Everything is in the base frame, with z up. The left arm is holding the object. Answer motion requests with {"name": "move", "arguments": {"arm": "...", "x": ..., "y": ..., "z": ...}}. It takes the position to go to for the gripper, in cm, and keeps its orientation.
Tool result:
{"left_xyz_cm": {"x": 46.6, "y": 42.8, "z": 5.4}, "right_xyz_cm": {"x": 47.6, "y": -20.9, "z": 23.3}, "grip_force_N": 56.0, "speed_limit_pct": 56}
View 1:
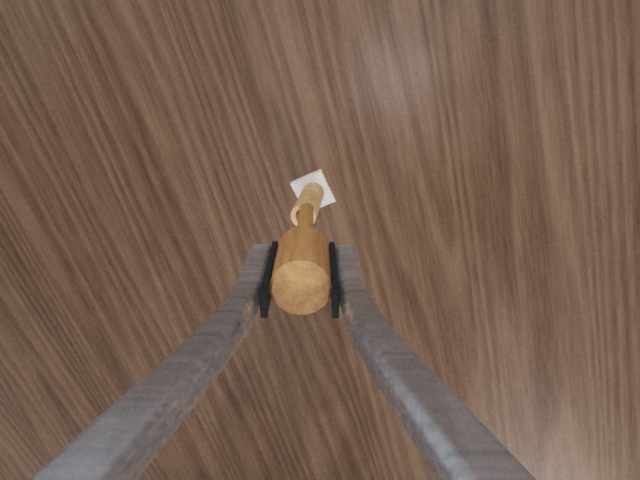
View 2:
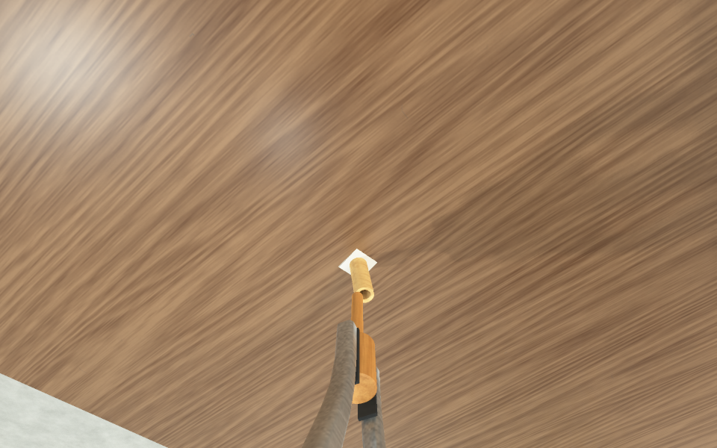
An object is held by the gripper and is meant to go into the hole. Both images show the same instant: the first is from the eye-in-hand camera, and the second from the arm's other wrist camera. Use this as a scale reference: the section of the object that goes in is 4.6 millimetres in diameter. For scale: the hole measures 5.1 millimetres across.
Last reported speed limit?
56%
